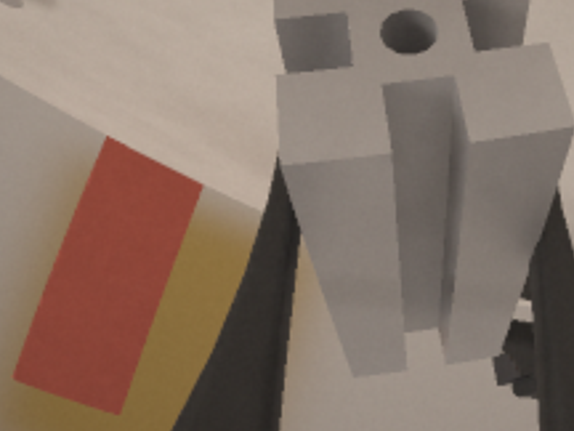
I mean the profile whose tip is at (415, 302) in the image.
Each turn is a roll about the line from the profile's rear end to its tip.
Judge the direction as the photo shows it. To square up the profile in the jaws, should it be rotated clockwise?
yes

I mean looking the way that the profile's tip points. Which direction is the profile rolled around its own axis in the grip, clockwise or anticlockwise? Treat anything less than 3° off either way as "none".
anticlockwise
